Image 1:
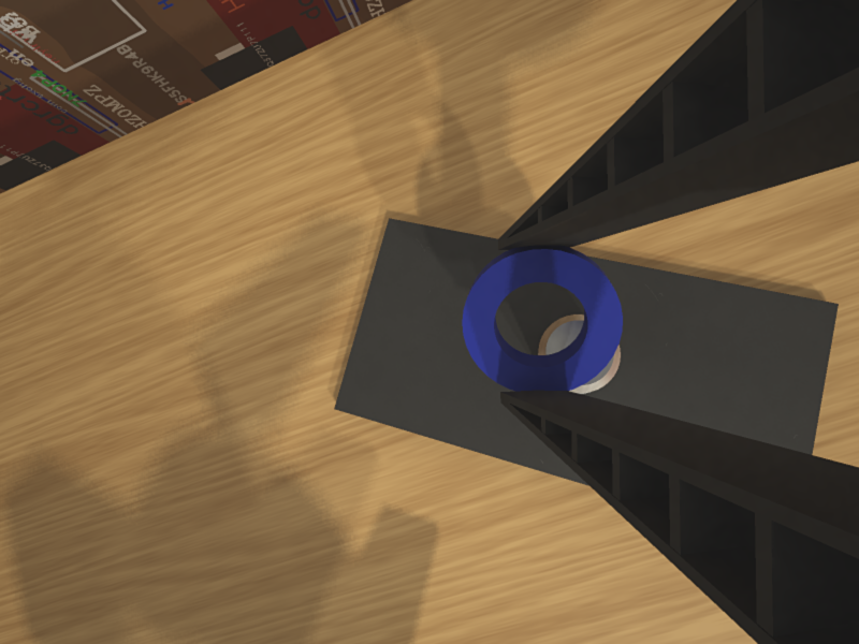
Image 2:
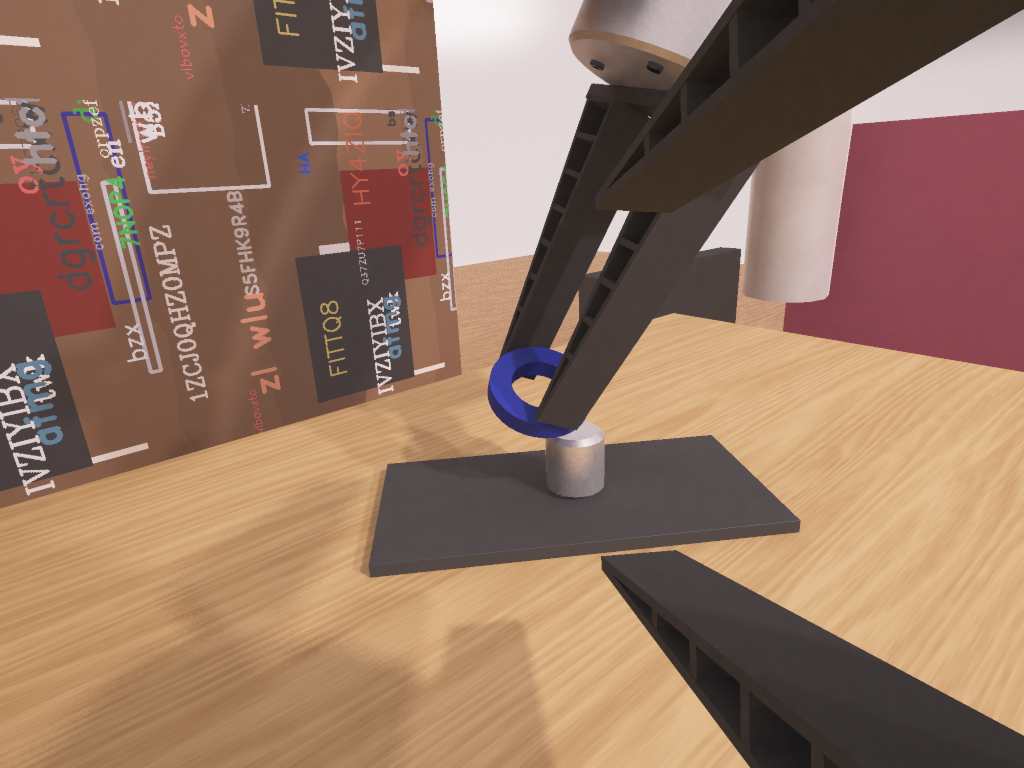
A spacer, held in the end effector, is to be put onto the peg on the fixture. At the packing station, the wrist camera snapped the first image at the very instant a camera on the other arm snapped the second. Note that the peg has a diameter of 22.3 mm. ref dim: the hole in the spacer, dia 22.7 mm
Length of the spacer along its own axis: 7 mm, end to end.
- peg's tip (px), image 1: (579, 352)
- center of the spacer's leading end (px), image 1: (539, 315)
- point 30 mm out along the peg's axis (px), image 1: (591, 337)
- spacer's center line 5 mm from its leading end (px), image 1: (539, 322)
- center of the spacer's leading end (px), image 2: (538, 397)
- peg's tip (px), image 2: (574, 429)
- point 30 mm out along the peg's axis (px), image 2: (573, 353)
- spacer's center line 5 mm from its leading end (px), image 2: (540, 388)
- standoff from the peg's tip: 12 mm
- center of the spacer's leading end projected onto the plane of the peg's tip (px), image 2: (539, 427)
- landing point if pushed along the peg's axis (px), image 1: (538, 323)
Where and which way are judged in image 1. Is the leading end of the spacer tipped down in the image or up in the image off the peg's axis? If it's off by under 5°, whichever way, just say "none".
up
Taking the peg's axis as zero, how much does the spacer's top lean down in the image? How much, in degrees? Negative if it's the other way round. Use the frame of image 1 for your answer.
30
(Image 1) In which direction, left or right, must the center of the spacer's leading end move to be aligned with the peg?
right
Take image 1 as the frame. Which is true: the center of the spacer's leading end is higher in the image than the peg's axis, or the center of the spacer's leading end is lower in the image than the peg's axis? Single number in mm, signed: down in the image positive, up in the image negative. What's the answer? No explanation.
-9
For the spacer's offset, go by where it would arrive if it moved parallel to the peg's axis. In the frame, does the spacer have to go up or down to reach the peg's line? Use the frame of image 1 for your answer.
It has to go down in the frame.
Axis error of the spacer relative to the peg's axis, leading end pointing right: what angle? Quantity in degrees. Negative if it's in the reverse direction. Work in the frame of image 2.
-12
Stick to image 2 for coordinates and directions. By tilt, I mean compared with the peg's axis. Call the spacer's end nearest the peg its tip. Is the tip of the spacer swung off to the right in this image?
No.
